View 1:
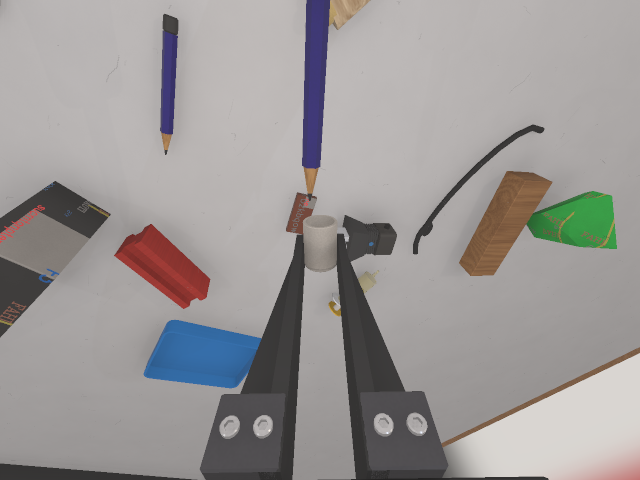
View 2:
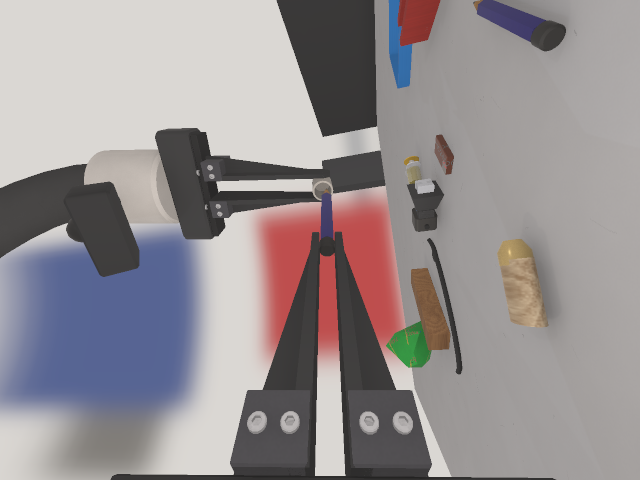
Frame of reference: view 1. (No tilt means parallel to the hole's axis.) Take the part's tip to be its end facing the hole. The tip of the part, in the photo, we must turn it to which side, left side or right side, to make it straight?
right

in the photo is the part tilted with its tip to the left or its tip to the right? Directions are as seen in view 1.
left

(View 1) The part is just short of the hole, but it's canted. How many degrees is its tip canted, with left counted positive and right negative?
+4°

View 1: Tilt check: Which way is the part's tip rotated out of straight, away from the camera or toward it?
The tip is rotated 3° away from the camera.

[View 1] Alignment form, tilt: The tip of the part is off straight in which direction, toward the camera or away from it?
The tip is off straight by 3° away from the camera.

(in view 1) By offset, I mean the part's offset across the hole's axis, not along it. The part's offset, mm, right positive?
-5.3 mm

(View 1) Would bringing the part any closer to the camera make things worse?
No

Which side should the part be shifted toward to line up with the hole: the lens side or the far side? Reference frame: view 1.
the lens side

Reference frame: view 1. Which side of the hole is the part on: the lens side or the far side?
the far side
